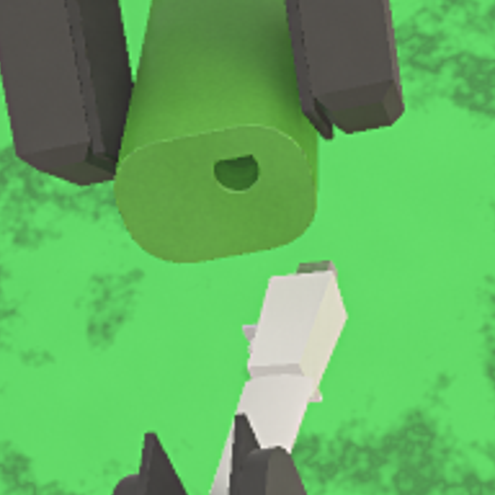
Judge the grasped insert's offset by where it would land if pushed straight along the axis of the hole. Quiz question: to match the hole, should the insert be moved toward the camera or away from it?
Toward it

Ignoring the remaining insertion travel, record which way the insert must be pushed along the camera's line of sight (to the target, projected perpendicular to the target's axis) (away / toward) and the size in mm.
Toward, 11 mm

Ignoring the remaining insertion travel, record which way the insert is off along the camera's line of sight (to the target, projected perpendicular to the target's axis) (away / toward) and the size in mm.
Away, 11 mm

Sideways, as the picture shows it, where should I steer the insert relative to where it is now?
Further left

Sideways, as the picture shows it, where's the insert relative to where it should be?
Too far right

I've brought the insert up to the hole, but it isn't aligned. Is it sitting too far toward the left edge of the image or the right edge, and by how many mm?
The right edge, 11 mm

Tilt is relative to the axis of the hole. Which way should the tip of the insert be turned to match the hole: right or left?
Left

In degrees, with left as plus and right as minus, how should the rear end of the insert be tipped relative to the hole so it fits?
-12°

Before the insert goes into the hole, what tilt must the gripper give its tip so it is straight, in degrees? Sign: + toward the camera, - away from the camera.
-2°

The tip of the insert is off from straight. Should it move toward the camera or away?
away

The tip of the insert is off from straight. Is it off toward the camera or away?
toward
